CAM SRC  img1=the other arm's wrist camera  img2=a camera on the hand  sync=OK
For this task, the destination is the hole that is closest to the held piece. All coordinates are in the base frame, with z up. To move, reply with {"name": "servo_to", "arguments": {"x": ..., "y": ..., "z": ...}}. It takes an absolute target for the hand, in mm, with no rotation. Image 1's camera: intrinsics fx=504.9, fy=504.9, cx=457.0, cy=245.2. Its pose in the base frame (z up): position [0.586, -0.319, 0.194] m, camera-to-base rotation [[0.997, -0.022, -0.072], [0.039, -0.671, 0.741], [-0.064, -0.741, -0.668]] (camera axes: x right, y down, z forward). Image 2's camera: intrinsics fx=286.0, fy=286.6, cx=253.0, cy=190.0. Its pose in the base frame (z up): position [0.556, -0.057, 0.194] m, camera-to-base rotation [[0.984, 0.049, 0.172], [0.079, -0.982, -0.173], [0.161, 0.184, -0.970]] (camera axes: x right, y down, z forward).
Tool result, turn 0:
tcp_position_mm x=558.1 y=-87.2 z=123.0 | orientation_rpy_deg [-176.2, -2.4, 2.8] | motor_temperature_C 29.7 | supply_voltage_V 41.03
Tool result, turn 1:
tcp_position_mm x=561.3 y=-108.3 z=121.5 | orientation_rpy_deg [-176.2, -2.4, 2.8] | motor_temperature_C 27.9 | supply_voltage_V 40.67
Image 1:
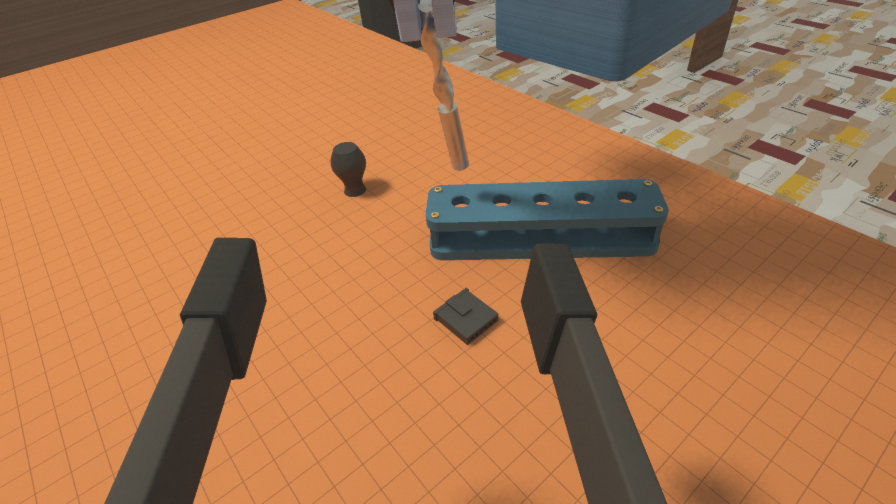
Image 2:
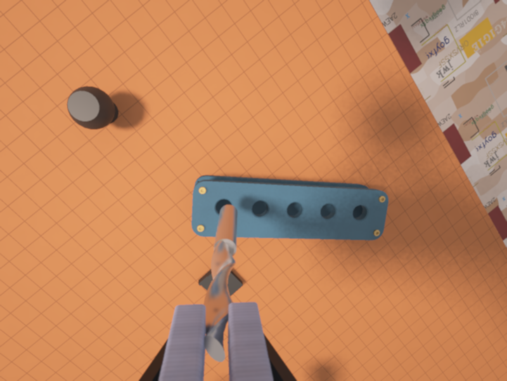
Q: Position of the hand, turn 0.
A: x=558.1 y=-87.2 z=123.0
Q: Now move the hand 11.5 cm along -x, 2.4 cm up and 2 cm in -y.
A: {"name": "servo_to", "arguments": {"x": 446.3, "y": -128.3, "z": 145.5}}
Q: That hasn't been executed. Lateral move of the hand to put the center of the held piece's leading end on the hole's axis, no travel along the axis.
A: {"name": "servo_to", "arguments": {"x": 560.2, "y": -111.1, "z": 121.5}}
